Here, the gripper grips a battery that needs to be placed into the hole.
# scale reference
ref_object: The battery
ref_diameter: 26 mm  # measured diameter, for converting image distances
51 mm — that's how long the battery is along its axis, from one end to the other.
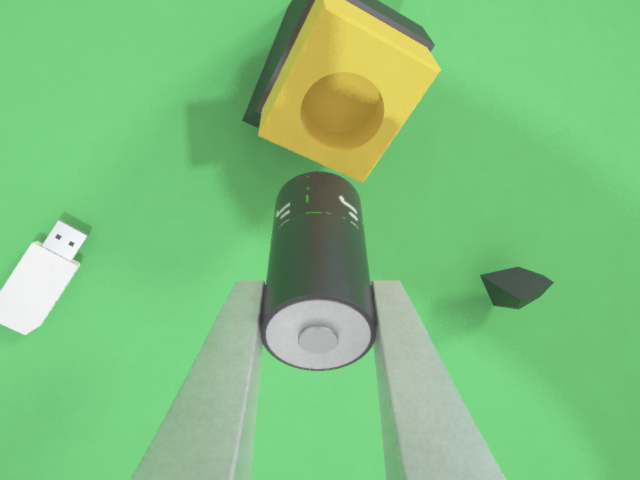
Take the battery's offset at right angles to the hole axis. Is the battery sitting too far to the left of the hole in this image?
Yes

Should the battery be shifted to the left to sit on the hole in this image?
No

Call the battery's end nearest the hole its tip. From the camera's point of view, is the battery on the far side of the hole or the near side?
The far side

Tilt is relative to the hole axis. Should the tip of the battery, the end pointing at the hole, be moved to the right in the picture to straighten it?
No

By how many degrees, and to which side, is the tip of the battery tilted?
2° to the right

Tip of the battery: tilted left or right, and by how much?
Right by 2°
